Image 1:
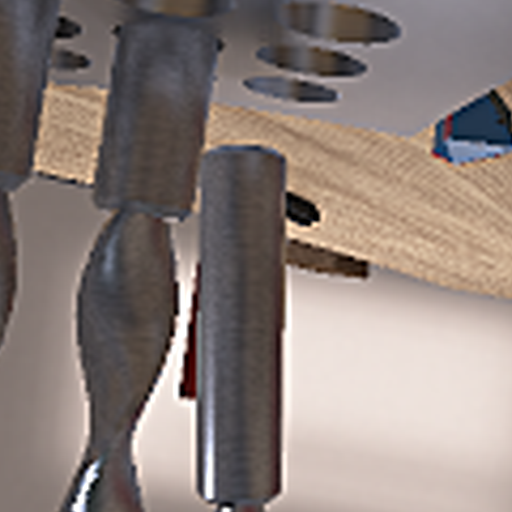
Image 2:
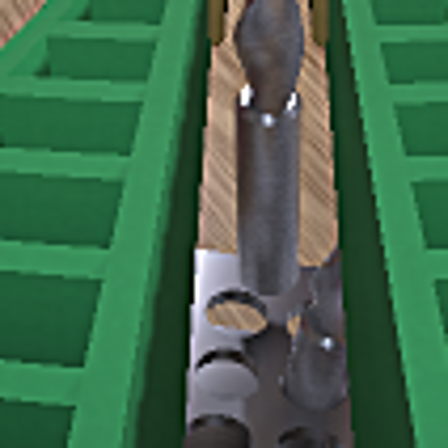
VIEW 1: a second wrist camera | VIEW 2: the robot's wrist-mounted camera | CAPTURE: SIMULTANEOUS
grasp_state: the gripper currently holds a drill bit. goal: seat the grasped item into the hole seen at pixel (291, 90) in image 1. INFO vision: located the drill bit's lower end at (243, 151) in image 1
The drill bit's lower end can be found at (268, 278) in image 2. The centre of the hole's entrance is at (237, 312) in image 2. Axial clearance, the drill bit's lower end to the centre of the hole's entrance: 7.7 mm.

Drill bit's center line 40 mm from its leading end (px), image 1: (239, 486)
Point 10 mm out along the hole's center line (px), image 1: (278, 172)
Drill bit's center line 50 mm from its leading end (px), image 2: (268, 51)
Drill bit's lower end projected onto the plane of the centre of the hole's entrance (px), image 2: (262, 305)
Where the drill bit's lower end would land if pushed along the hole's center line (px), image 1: (253, 89)
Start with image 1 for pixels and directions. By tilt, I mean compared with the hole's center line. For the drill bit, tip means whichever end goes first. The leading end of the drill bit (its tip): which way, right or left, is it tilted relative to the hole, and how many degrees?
Left, 8°
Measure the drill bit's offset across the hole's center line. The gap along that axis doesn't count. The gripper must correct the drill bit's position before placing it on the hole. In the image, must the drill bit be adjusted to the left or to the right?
To the right
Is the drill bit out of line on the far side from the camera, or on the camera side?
On the far side from the camera, 2 mm.
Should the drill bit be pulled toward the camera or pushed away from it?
pulled
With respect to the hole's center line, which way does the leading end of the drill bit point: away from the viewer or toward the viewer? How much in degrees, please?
Away, 1 degree
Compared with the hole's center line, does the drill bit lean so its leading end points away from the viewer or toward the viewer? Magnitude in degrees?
Away, 1 degree
